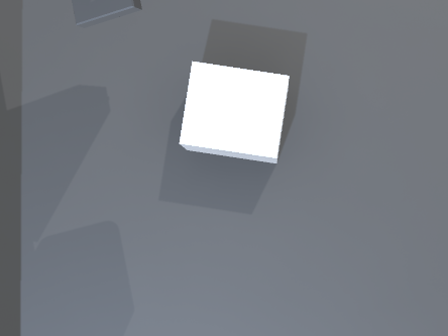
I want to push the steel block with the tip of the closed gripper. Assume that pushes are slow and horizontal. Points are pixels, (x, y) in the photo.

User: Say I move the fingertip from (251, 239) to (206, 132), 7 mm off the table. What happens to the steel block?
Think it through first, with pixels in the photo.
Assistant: In the photo, it goes mostly up.
The center of mass is at (236, 114).
The push's line passes left of the center of mass.
Pushing up, left of the center of mass, turns it clockwise.
Answer: It slides, and turns clockwise by about 35° (seen from above).
